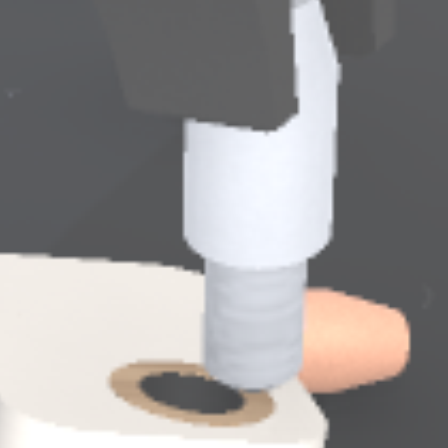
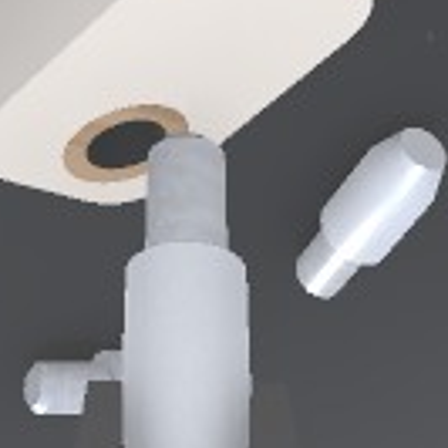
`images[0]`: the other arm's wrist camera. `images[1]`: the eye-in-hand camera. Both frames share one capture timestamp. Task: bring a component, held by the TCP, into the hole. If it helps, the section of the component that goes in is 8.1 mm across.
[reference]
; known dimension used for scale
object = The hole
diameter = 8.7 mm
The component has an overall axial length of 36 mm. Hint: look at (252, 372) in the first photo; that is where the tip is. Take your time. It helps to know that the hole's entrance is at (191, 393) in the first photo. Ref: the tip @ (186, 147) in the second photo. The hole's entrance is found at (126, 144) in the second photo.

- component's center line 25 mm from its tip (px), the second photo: (186, 385)

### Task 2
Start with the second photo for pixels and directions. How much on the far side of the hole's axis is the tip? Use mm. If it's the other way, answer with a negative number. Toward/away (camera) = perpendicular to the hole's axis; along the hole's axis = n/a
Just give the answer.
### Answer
2.7

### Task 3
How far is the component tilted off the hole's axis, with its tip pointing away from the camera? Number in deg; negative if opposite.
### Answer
3

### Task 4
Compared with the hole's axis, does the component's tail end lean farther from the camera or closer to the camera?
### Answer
closer
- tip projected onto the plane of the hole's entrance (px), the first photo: (249, 383)
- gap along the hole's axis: 0.9 mm
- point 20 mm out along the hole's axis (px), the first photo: (236, 162)
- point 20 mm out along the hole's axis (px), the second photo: (179, 324)
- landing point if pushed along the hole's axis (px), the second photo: (183, 140)
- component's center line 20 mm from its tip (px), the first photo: (258, 165)
